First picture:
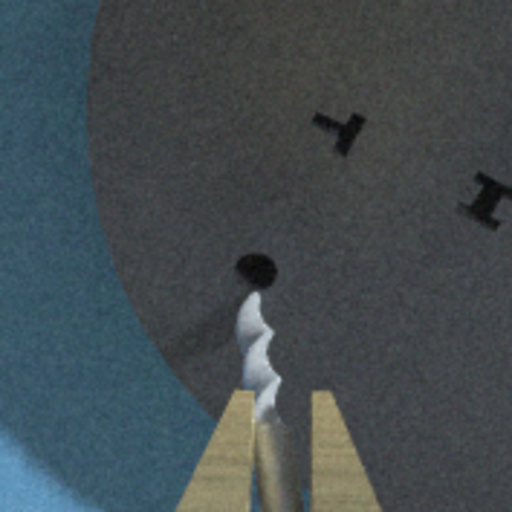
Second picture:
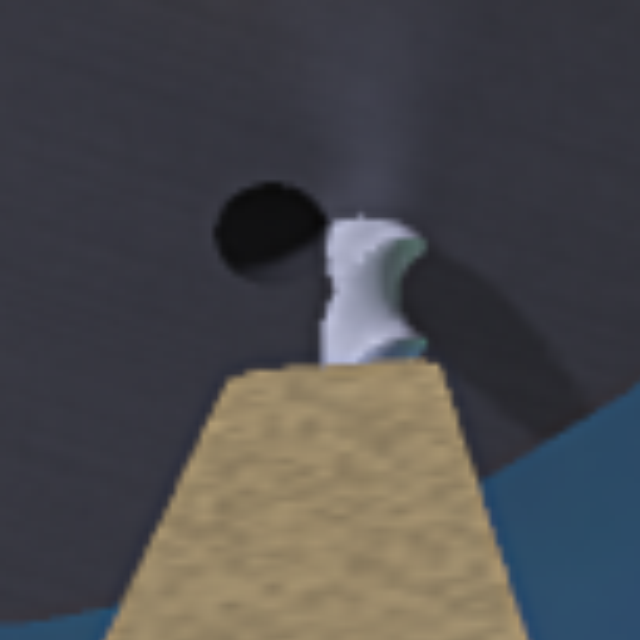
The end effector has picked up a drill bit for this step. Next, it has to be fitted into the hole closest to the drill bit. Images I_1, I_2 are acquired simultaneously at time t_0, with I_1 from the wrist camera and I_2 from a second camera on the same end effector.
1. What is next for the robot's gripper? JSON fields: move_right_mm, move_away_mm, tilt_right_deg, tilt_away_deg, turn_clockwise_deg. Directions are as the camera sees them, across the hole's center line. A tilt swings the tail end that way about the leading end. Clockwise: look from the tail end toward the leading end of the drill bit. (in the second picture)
{"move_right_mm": -4.8, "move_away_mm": 0.1, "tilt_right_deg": 0, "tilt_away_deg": 6, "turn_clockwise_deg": 0}
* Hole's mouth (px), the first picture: [255, 272]
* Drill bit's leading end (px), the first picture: [250, 307]
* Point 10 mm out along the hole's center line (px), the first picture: [253, 309]
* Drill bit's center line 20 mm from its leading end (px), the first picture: [263, 387]
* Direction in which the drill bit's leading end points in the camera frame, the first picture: [-0.07, -0.54, 0.84]
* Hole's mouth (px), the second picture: [272, 234]
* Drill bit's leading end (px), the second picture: [376, 239]
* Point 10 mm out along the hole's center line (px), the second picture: [265, 341]
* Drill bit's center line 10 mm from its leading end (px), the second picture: [374, 325]
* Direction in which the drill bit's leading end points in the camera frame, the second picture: [0.04, -0.44, 0.89]
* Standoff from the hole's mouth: 0.3 mm
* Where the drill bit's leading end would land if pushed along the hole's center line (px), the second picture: [376, 237]
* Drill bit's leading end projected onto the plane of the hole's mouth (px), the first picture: [250, 306]
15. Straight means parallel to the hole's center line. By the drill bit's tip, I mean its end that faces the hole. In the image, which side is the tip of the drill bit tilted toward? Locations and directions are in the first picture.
Left
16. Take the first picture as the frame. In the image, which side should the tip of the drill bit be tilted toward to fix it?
Right
